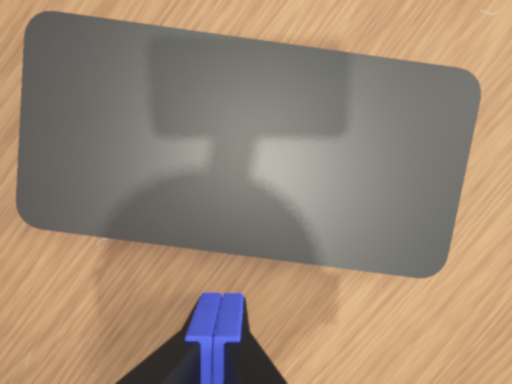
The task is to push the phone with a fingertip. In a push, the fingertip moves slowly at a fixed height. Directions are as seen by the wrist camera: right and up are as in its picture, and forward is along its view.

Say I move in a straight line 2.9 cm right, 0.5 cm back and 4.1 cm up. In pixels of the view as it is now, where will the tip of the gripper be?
(302, 212)

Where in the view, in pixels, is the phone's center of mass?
(244, 150)

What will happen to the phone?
It slides, and turns counterclockwise by about 20° (seen from above).
